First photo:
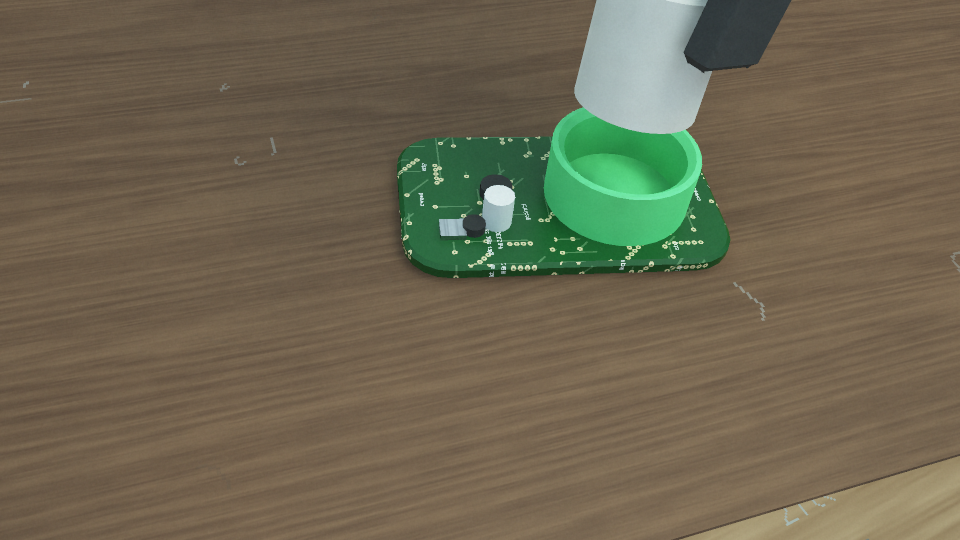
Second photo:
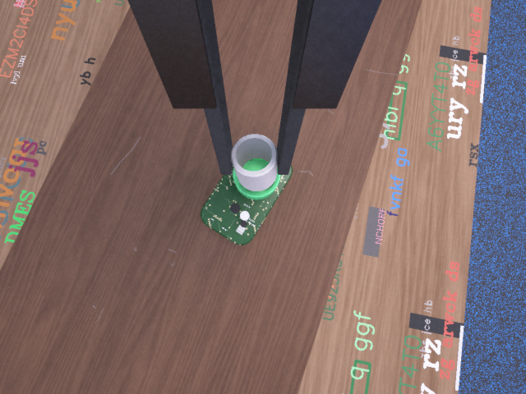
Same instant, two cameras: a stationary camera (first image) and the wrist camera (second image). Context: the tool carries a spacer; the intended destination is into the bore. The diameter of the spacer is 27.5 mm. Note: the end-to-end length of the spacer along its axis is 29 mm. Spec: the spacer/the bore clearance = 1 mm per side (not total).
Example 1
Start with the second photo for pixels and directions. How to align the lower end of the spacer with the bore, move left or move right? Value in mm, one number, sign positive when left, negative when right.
0

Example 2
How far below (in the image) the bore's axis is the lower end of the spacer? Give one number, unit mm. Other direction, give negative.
2

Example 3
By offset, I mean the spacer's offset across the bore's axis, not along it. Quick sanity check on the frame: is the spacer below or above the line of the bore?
Below

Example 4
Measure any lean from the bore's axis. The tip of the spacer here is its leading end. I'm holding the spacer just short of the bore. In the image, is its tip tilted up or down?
Down
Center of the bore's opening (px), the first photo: (627, 147)
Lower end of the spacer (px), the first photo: (634, 102)
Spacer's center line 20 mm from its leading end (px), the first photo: (660, 16)
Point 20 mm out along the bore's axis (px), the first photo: (646, 75)
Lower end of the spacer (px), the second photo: (257, 172)
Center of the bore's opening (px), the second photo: (256, 173)
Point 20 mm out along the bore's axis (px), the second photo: (257, 167)
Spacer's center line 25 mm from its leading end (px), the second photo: (254, 157)
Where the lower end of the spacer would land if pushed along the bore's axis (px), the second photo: (256, 176)
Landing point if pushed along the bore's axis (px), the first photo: (622, 150)

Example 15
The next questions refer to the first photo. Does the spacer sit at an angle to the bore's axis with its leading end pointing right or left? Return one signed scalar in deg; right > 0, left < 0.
-2

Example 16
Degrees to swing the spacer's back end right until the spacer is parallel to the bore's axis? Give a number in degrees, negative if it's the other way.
-2

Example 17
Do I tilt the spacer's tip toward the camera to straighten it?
No.

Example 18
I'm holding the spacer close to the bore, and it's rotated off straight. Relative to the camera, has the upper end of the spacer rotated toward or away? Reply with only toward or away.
away
